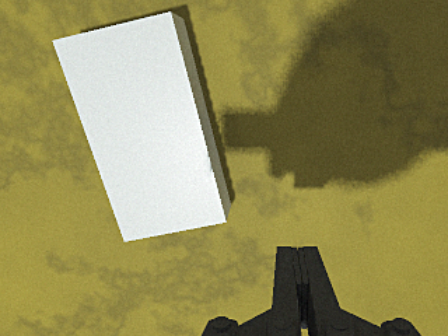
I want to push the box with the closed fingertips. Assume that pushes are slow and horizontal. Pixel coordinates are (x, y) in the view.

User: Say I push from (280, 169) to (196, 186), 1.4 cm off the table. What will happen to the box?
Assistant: It slides, and turns clockwise by about 20° (seen from above).
